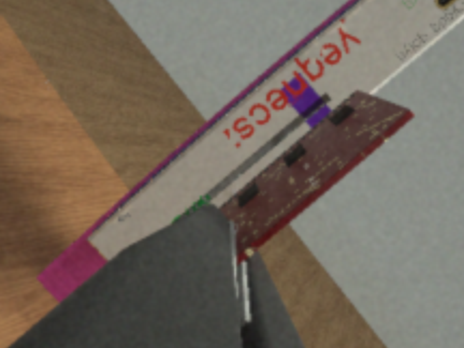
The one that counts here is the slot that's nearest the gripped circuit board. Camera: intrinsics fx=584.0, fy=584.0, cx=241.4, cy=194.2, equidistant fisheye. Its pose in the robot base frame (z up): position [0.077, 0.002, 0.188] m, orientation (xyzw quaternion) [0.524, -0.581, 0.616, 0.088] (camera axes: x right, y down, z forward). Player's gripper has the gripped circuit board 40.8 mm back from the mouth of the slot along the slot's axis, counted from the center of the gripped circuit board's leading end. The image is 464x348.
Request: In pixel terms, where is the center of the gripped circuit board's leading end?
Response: x=230, y=201
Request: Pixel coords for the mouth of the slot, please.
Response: x=226, y=182
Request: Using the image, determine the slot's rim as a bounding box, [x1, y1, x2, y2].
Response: [132, 94, 329, 262]
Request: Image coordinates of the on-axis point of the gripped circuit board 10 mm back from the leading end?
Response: x=230, y=212
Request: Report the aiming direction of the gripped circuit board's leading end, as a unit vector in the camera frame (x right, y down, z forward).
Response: [-0.02, -0.25, 0.97]
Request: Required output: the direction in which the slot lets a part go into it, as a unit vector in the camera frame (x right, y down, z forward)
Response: [0.08, -0.25, 0.96]
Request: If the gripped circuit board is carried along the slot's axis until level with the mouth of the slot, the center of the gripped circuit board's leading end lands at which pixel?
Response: x=243, y=168
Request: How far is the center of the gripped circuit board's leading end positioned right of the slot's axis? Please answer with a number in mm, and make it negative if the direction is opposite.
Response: 6
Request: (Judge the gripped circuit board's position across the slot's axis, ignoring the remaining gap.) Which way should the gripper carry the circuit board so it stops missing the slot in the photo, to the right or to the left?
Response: It should carry it to the left.
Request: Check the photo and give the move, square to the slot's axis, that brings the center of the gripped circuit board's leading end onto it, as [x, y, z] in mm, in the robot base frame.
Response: [0.1, 0.1, -7.3]
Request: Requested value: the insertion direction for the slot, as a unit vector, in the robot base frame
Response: [0.67, -0.74, 0.00]
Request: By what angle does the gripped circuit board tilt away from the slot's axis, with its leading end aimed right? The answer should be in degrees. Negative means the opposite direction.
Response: -6
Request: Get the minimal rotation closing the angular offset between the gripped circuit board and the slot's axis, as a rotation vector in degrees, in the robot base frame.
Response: [-3, -3, -4]
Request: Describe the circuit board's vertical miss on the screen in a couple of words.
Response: Too far up
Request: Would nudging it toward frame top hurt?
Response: Yes
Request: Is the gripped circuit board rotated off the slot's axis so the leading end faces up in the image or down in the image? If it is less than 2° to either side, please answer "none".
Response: none
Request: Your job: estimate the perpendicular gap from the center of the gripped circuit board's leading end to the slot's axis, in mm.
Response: 7
